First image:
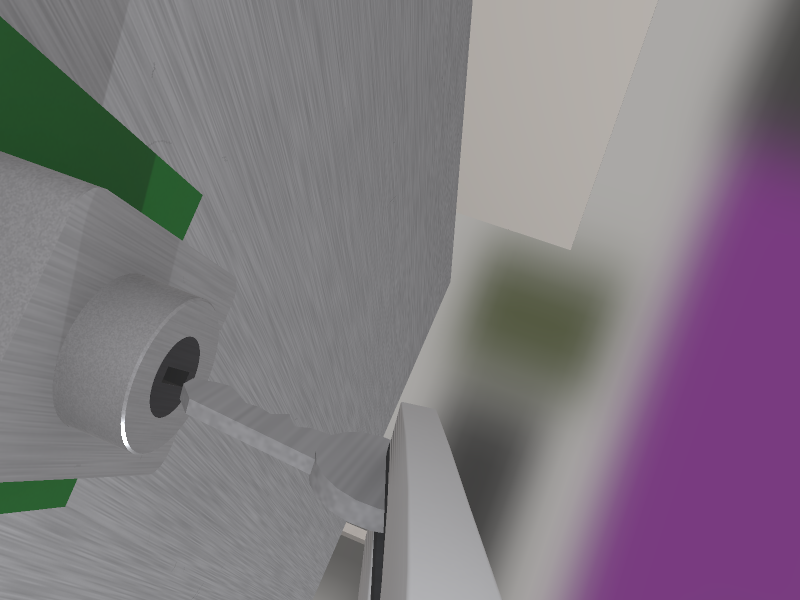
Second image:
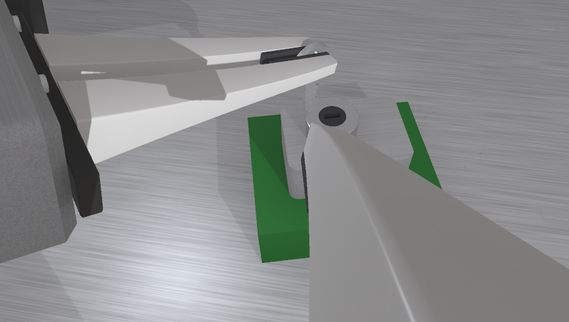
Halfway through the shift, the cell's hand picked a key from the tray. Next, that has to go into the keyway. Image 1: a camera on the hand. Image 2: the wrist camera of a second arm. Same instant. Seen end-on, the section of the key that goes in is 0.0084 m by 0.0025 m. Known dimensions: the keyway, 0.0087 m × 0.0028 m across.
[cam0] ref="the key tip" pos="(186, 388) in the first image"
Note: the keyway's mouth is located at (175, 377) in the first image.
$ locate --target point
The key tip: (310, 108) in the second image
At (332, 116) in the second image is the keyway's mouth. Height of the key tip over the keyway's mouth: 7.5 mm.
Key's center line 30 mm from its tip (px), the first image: (364, 473)
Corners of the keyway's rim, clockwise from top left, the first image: (168, 366), (189, 372), (182, 387), (161, 382)
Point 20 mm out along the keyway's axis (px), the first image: (282, 420)
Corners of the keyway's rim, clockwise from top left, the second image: (323, 115), (340, 113), (341, 117), (324, 118)
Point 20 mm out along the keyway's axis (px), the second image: (334, 88)
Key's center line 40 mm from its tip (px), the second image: (313, 48)
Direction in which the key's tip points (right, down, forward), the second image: [0.02, 0.56, 0.83]
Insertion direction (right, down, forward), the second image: [0.02, 0.60, 0.80]
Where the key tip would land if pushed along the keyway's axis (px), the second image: (310, 118)
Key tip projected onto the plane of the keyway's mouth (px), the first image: (143, 370)
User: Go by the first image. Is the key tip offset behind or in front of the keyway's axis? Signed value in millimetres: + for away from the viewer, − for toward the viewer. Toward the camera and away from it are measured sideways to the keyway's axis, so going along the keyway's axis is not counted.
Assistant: -12
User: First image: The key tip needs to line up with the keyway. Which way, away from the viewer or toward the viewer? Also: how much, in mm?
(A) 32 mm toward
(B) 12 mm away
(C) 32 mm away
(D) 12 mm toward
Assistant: B
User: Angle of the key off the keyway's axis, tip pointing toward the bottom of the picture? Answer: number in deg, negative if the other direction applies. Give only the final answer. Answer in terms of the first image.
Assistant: -3
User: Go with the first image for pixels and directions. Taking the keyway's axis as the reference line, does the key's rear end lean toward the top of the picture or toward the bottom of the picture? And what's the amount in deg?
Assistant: Down, 3 degrees
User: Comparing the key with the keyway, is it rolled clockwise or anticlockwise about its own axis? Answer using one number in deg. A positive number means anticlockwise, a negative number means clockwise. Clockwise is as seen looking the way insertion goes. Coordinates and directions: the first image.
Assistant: 26
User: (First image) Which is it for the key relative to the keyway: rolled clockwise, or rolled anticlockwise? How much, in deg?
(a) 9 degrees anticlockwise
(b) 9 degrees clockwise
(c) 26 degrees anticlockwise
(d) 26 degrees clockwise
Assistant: c
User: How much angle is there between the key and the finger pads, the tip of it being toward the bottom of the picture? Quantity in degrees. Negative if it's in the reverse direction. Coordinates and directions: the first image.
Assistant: -5
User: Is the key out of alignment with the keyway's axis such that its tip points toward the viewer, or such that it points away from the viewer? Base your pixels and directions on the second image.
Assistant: Away
